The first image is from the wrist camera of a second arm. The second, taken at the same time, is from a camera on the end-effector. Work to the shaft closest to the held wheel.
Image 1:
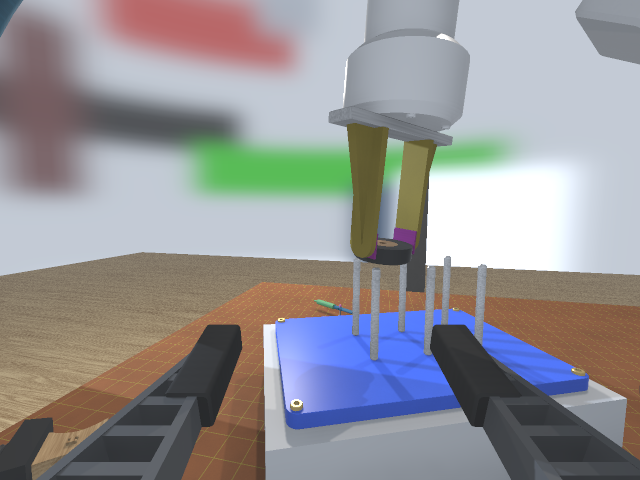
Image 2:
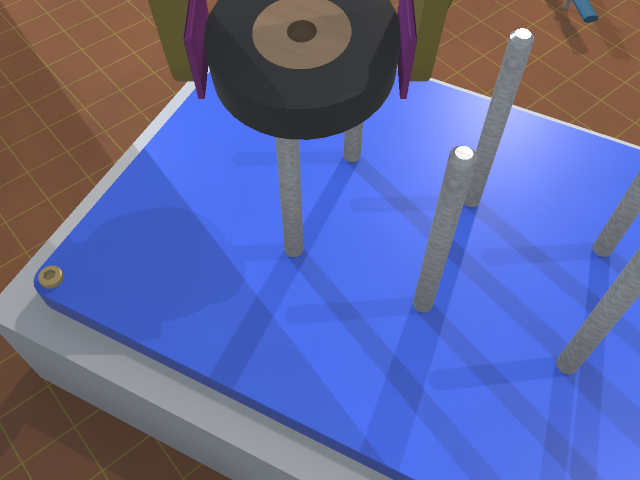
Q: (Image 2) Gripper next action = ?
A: Swing the held wheel's tail end 7° further from the camera, pivoting on its leading end. Move the held wheel 4.3 mm to the left and 1.0 mm further from the camera. Then guide it straight on.
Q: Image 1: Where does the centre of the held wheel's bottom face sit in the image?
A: (381, 257)
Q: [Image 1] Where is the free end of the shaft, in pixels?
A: (376, 267)
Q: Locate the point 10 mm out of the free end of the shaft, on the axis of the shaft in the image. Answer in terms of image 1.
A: (376, 252)
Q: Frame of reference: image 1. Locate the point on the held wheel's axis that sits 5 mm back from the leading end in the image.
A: (382, 250)
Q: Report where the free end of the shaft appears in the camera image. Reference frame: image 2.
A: (284, 89)
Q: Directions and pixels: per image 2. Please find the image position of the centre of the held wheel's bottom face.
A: (304, 67)
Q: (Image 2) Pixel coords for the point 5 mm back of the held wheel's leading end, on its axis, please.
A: (303, 49)
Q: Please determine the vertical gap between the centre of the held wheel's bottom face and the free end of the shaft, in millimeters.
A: 6.6
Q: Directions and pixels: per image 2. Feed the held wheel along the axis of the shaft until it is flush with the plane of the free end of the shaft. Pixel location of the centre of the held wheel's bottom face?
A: (304, 91)
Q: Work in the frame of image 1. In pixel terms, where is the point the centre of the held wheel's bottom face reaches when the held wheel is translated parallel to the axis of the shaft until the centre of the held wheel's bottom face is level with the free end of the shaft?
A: (381, 267)
